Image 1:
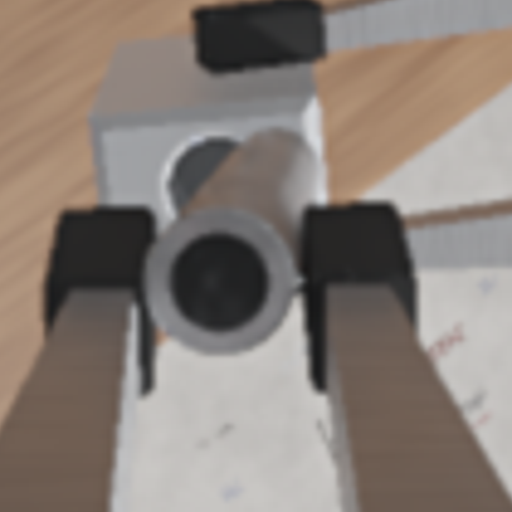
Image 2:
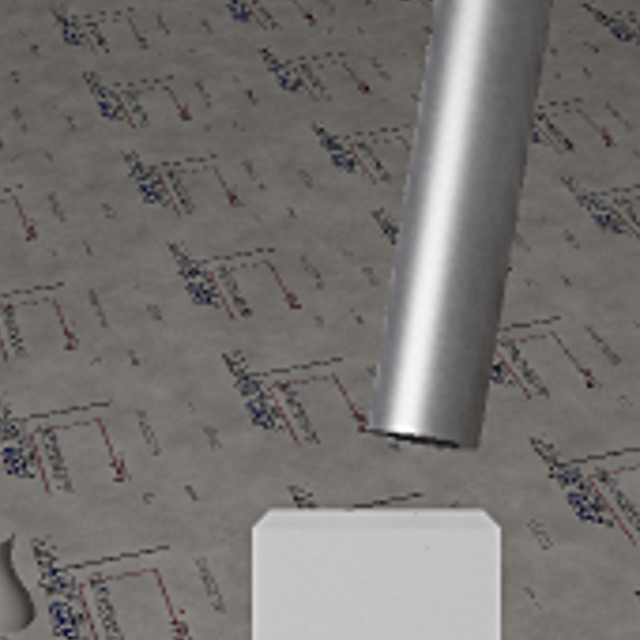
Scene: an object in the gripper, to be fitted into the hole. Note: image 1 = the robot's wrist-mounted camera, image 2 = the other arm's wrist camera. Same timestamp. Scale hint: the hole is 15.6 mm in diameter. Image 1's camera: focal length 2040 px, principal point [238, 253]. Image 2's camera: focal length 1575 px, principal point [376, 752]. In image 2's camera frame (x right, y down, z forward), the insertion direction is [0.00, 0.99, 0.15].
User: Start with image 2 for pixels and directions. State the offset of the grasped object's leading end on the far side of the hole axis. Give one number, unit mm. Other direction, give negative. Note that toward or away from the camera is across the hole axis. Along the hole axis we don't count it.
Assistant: -8.7
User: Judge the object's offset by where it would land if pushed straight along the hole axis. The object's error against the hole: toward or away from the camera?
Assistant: Toward
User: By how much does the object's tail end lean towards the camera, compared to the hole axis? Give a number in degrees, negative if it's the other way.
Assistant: -2.0
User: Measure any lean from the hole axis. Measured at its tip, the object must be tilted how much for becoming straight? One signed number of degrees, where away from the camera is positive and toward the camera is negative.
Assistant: +2.0°
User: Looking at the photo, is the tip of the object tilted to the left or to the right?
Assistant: To the left.
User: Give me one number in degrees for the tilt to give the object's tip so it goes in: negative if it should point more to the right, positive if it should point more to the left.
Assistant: -9.2°
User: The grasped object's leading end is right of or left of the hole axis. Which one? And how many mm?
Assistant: 3.6 mm right
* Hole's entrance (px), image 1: [218, 188]
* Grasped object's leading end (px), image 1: [275, 173]
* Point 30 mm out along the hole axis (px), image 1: [213, 243]
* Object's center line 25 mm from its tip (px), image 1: [267, 188]
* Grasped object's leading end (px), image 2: [422, 440]
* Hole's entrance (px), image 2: [392, 510]
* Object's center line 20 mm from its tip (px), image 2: [451, 265]
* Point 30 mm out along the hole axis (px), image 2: [392, 257]
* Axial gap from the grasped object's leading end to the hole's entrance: 8.0 mm
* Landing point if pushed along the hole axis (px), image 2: [422, 510]
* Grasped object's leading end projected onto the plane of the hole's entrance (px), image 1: [275, 160]
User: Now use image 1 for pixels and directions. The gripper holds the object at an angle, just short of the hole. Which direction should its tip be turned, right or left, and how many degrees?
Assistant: Left, 2.7 degrees
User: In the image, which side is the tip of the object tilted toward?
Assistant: Right
